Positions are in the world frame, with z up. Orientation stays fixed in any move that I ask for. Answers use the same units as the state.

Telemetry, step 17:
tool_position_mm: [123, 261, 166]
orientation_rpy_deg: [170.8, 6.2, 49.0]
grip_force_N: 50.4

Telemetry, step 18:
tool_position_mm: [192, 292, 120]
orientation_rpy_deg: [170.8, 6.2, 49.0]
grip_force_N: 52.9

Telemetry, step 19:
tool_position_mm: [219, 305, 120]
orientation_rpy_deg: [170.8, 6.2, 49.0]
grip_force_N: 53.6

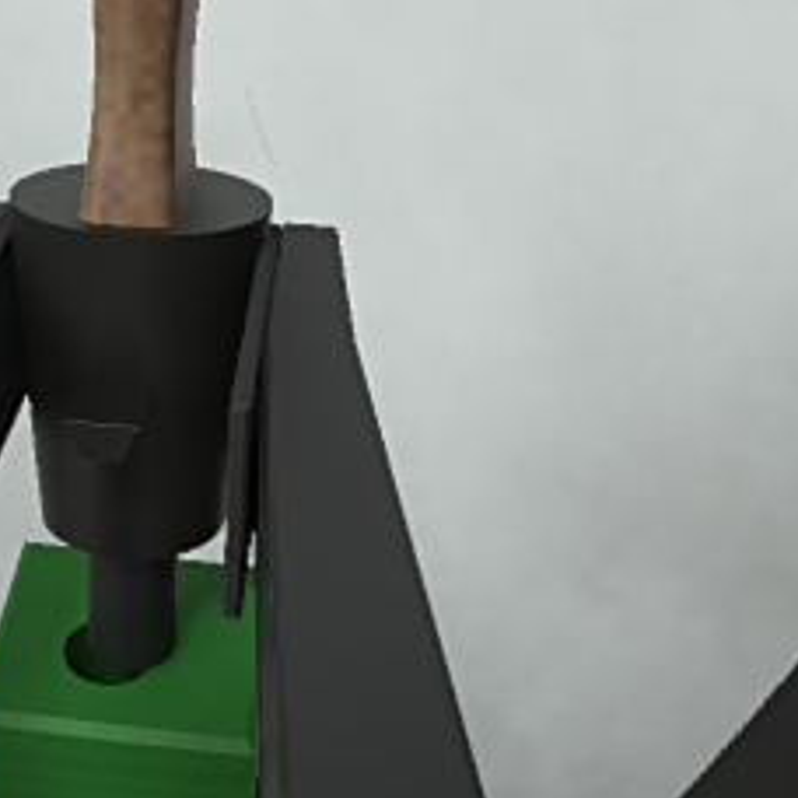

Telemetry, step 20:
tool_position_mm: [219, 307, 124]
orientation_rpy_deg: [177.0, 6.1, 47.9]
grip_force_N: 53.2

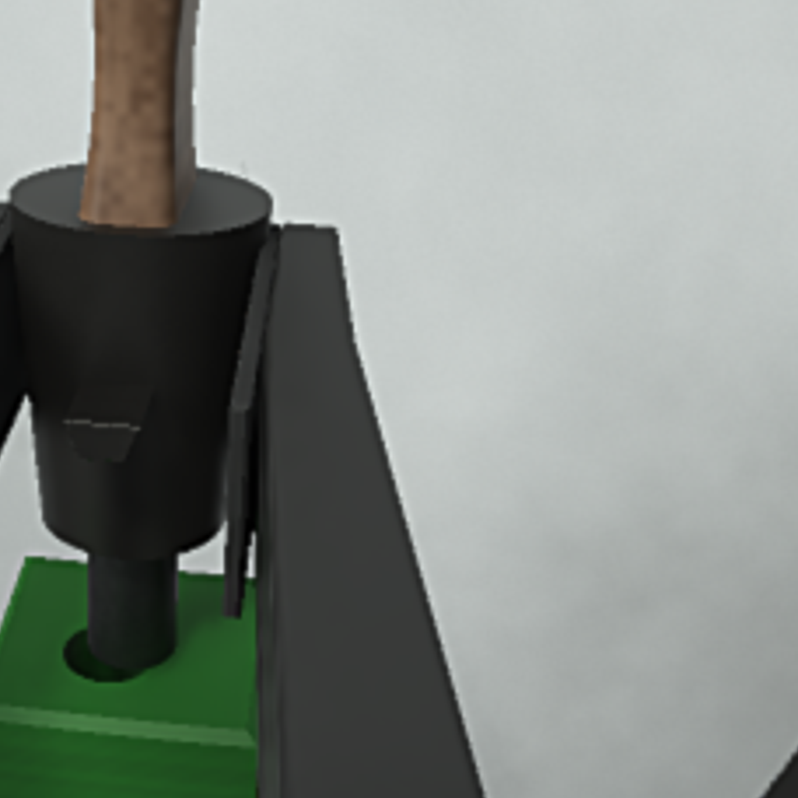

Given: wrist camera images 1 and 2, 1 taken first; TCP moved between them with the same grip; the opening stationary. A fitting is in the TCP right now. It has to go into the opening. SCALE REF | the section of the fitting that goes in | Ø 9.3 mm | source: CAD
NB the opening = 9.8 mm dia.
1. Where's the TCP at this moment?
[219, 307, 124]
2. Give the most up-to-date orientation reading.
[177.0, 6.1, 47.9]
